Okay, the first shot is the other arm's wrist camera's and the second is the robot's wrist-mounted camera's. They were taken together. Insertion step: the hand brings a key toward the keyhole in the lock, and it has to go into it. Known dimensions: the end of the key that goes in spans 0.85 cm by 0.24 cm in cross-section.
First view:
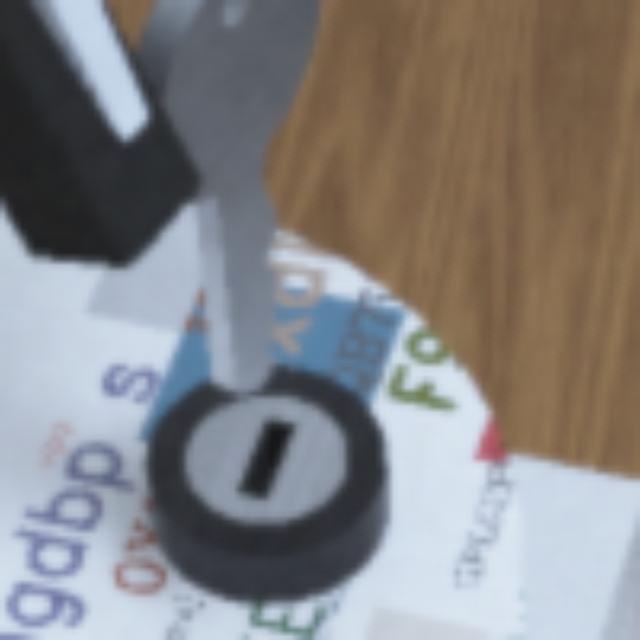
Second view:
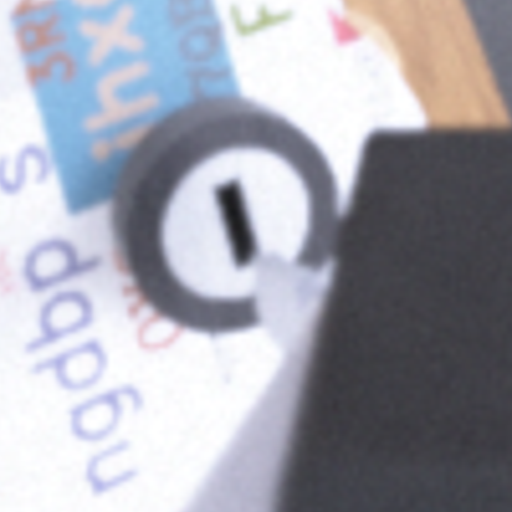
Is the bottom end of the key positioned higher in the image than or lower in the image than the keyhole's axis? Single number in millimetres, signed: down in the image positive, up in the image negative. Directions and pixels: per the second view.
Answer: 0.2
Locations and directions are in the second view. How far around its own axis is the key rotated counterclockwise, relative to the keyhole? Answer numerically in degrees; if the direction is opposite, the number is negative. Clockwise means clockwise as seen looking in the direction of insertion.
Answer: -16
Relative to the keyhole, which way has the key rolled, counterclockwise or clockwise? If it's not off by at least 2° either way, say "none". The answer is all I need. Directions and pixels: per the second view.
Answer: Clockwise
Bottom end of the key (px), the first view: x=253, y=376
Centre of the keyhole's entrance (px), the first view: x=266, y=459
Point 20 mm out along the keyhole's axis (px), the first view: x=254, y=313
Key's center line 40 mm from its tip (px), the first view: x=225, y=53
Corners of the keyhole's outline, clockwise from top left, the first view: x=266, y=417, x=297, y=424, x=267, y=500, x=235, y=494
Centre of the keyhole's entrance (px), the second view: x=237, y=223
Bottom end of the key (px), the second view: x=264, y=266
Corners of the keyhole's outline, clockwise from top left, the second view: x=211, y=187, x=239, y=175, x=263, y=259, x=235, y=271
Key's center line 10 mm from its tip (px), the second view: x=299, y=308
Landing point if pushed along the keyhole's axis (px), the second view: x=231, y=226
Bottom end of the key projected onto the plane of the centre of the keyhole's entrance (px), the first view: x=260, y=457
